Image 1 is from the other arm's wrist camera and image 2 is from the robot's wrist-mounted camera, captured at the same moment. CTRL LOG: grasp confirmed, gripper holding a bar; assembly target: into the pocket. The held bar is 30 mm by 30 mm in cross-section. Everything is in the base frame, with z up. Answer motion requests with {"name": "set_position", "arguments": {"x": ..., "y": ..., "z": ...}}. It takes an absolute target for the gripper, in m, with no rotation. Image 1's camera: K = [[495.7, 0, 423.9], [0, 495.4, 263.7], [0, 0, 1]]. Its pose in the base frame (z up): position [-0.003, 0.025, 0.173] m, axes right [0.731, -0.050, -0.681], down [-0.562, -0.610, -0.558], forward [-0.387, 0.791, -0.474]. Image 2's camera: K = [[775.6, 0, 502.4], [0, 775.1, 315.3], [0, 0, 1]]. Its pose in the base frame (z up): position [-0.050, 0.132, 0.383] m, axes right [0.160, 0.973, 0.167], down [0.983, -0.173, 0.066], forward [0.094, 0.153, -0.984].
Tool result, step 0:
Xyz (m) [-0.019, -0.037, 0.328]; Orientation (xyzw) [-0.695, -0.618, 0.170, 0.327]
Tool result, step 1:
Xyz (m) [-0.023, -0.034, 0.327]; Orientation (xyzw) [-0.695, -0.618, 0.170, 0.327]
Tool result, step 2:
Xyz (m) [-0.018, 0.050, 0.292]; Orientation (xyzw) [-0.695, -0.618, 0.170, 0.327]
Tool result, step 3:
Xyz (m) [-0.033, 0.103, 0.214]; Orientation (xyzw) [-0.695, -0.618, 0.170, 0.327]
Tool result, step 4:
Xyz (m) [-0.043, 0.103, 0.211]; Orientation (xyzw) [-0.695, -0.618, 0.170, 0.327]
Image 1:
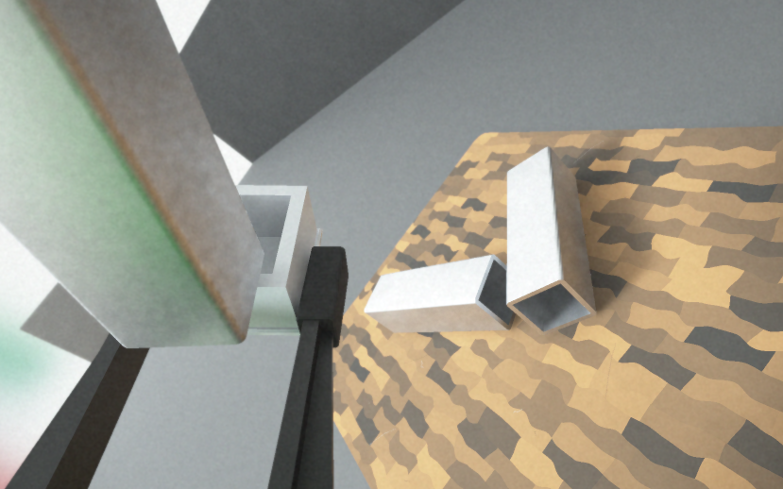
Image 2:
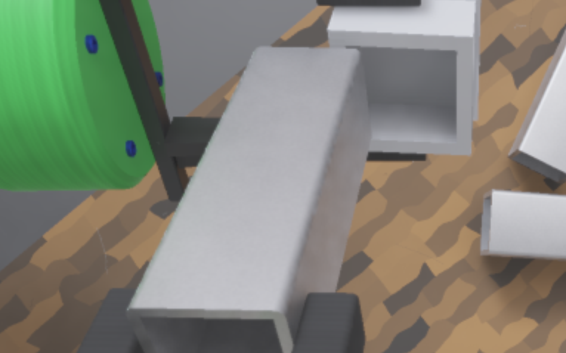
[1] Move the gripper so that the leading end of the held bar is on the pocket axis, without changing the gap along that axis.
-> {"name": "set_position", "arguments": {"x": -0.037, "y": 0.127, "z": 0.214}}
